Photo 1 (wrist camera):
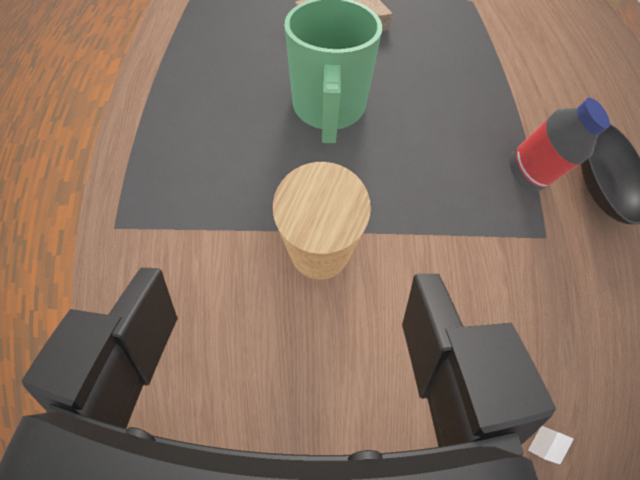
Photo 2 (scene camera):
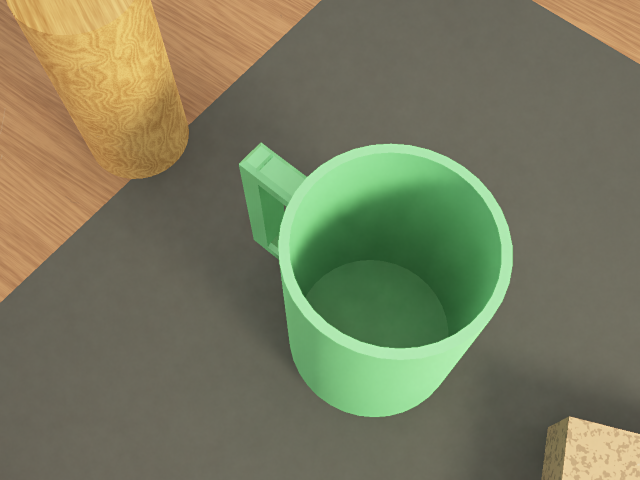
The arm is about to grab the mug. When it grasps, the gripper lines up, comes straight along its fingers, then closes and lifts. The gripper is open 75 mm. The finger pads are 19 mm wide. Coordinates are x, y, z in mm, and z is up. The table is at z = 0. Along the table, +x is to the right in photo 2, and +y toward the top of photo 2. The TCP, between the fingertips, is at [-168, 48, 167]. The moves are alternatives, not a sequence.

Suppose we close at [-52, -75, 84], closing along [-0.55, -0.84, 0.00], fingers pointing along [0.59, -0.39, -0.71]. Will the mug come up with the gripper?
Yes.

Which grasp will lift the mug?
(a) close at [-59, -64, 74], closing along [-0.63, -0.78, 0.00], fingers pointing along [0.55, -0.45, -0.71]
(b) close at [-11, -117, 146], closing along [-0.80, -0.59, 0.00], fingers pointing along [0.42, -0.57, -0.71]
(a)

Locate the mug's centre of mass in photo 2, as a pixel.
[367, 291]
